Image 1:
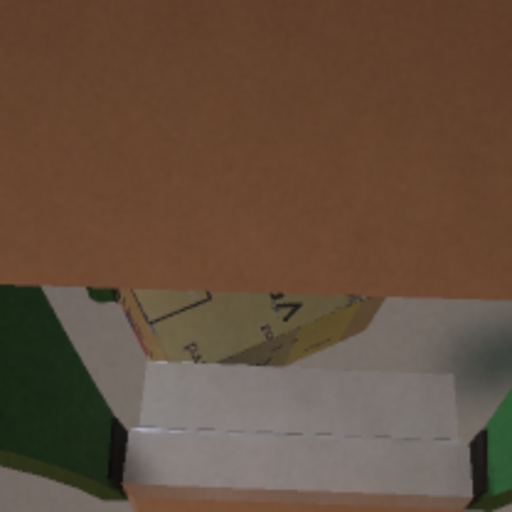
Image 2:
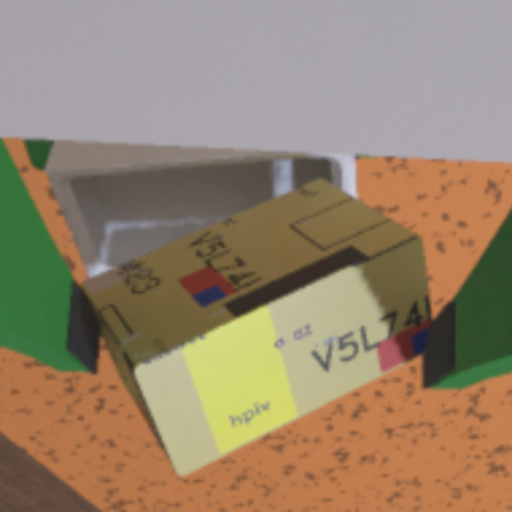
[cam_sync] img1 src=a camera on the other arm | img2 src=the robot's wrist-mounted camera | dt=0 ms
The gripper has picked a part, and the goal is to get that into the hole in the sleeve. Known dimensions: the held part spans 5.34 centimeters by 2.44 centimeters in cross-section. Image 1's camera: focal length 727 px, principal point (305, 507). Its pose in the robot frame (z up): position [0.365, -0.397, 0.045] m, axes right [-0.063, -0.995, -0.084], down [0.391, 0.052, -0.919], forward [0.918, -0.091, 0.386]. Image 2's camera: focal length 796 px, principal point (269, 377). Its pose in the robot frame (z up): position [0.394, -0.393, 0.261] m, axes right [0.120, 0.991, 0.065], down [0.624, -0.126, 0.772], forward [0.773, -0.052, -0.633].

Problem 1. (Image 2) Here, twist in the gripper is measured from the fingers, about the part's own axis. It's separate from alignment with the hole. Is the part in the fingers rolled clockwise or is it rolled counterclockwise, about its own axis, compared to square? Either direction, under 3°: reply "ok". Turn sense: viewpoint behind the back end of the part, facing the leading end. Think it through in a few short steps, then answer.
Across its leading end, its midline runs from (101, 335) to (335, 229)
Square in the fingers, that would run from (92, 299) to (336, 264)
So it's rolled about 17° counterclockwise
Final answer: Counterclockwise
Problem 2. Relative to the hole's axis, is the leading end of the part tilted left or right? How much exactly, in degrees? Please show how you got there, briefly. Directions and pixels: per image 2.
Leading end at (222, 280)
30 mm back along its center line: (287, 345)
If it were straight, that would be at (211, 399)
The difference has a component of 68.7 px right
At about 5.64 px/mm, that's 68.7 / 5.64 = 12.2 mm
Its back end leans asin(12.2 / 30) = 24° that way, so its leading end points left
Final answer: 24° left
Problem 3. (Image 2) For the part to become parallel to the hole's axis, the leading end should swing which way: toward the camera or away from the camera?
Toward
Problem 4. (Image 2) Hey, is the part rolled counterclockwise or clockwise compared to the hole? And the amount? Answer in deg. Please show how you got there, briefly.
Across its leading end, its midline runs from (101, 335) to (335, 229)
Matched to the hole, that would run from (98, 329) to (336, 235)
So it's rolled about 3° counterclockwise
Final answer: 3° counterclockwise
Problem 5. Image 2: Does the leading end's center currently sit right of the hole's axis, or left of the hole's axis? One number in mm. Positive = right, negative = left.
4.4
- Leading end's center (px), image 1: (280, 352)
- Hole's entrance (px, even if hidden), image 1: (297, 409)
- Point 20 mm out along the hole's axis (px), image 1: (299, 334)
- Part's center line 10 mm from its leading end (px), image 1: (261, 315)
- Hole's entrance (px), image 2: (207, 222)
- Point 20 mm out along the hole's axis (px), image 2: (199, 289)
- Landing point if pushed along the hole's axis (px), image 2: (227, 227)
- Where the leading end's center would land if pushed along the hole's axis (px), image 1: (278, 413)
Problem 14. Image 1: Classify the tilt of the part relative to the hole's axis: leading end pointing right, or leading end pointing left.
Right
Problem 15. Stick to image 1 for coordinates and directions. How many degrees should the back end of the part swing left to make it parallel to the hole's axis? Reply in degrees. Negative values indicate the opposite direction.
-29
